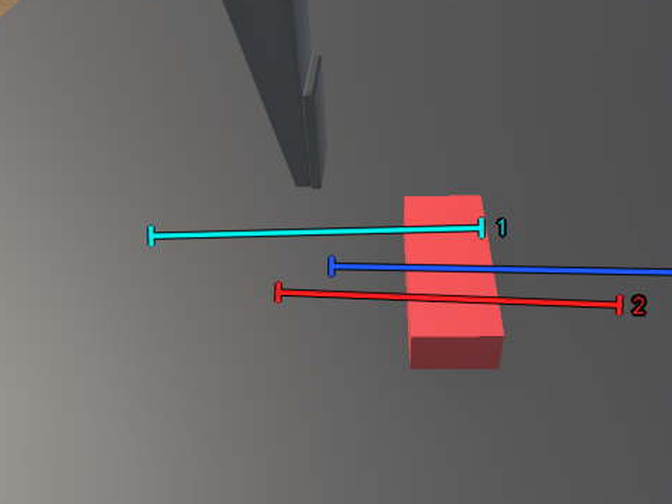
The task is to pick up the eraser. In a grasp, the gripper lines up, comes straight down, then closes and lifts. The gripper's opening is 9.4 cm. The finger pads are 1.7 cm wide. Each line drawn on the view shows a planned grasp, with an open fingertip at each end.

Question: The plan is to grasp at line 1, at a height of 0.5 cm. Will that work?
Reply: No.
